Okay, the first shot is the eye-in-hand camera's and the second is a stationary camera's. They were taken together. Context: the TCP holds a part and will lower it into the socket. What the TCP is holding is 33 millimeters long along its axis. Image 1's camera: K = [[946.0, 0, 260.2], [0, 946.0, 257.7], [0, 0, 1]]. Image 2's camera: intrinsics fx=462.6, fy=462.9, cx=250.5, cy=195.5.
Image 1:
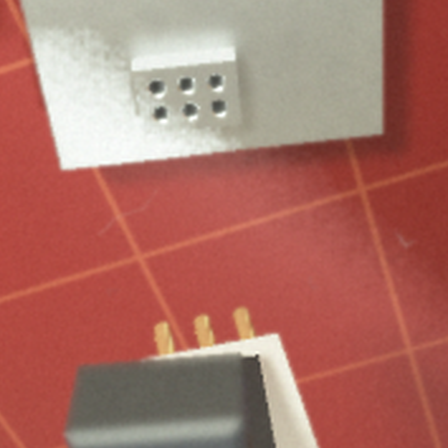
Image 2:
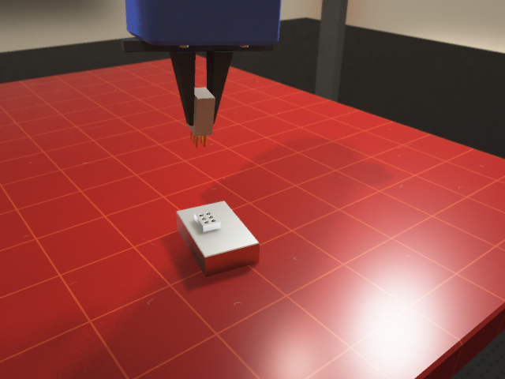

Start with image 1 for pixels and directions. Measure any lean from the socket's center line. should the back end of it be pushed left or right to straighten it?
left
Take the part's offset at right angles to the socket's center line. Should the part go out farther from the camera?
No
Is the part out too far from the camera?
Yes
